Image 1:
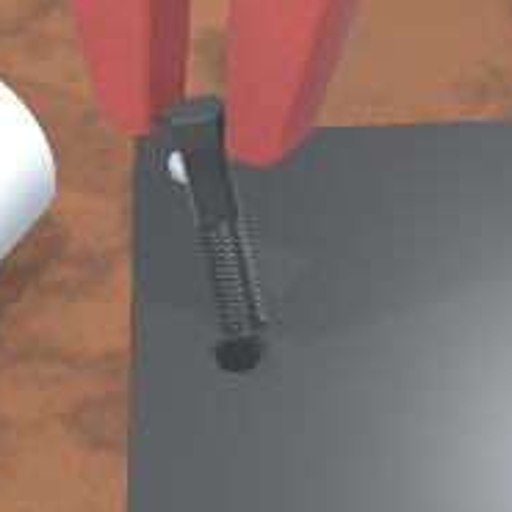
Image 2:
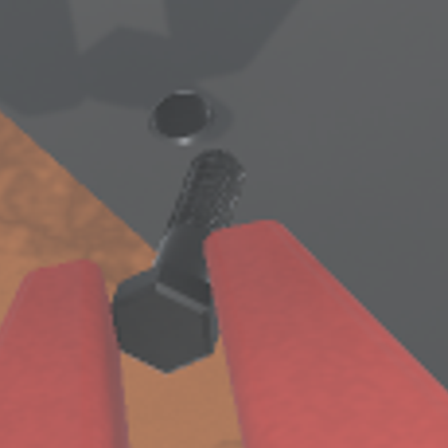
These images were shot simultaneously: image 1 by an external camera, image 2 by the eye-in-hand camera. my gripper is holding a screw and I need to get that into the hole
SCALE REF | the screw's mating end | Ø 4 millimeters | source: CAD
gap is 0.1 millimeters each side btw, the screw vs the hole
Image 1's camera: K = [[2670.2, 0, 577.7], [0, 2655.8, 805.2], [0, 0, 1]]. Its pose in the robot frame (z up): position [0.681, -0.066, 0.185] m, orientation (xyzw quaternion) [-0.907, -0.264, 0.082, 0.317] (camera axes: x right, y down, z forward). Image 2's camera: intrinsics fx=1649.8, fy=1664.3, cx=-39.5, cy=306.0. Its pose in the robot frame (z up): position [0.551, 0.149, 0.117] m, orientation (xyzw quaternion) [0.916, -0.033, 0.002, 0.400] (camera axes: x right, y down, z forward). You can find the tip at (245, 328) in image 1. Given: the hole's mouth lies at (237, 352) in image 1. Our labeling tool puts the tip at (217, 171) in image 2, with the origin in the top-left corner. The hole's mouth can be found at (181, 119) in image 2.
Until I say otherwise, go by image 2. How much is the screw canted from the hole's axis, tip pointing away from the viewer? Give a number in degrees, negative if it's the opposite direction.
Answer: 15
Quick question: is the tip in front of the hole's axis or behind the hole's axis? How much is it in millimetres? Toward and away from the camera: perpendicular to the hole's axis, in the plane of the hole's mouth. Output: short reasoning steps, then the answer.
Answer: Image 2: tip at (217, 171), hole at (181, 119)
Image 1: tip at (245, 328), hole at (237, 352)
Let g be the gap along the axis, d the offset away from image 2's camera, and s the offset to the right in image 2
s ≈ 1.8 mm
In image 2 it looks 4.2 mm out along the axis: 0.67 g + 0.75 d - 0.01 s = 4.2
In image 1 it looks 2.0 mm out along the axis: 0.74 g - 0.58 d - 0.34 s = 2.0
Solving: g = 4.7 mm, d = 1.5 mm
Answer: Behind, 1.5 mm
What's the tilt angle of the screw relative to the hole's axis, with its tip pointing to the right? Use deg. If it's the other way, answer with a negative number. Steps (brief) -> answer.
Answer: Tip at (217, 171)
10 mm back along its center line: (190, 248)
If it were straight, that would be at (237, 272)
The difference has a component of 41.6 px to the left
At about 14.99 px/mm, that's 41.6 / 14.99 = 2.8 mm
Its tail end leans asin(2.8 / 10) = 16° that way, so its tip points to the right
Answer: 16
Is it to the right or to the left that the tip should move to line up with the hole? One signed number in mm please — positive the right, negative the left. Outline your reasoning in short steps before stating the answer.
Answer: Tip at (217, 171), hole at (181, 119)
Gap along the axis ≈ 4.6 mm
Pushed straight in, it lands at (208, 128)
Its miss has a component of 25.2 px to the right
Scale that way ≈ 13.76 px/mm
Offset = 25.2 / 13.76 = 1.8 mm
Answer: -1.8
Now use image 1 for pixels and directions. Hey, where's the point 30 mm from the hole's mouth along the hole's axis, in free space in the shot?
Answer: (206, 67)
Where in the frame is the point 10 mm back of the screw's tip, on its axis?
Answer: (218, 217)
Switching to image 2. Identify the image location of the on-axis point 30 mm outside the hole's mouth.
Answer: (240, 444)
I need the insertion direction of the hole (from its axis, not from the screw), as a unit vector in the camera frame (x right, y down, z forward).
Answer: [-0.03, -0.73, 0.68]
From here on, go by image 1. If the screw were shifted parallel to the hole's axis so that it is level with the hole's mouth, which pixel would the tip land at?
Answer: (249, 368)
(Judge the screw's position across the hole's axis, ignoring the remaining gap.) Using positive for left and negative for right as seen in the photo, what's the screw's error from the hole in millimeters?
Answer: -0.9 mm
